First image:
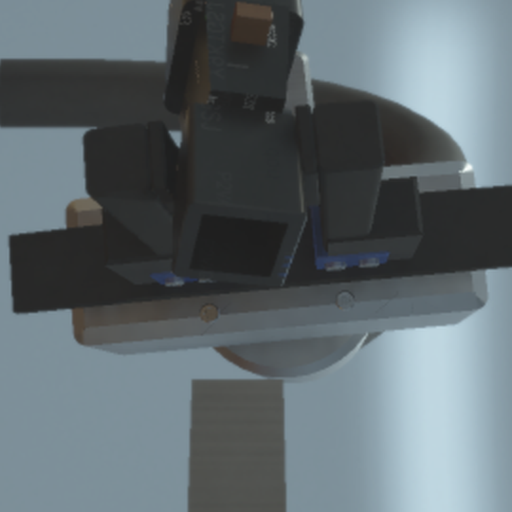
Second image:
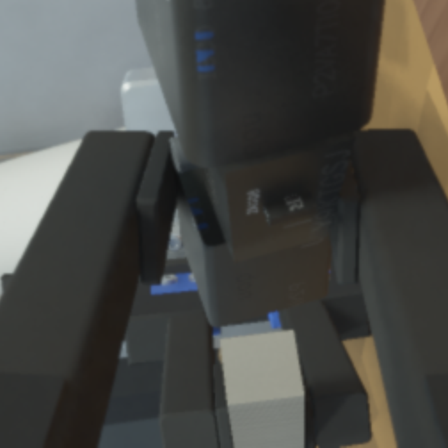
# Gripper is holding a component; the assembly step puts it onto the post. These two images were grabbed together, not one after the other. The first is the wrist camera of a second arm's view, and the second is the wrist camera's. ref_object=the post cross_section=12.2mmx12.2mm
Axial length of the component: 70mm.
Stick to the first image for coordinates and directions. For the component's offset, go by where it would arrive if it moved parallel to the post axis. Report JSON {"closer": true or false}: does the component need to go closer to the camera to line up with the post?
{"closer": false}
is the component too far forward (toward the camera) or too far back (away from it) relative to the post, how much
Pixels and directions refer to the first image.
too far forward, 4.9 mm
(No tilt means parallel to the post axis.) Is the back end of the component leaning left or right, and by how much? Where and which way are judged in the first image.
Left, 2°
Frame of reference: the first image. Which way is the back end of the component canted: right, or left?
It's canted left.
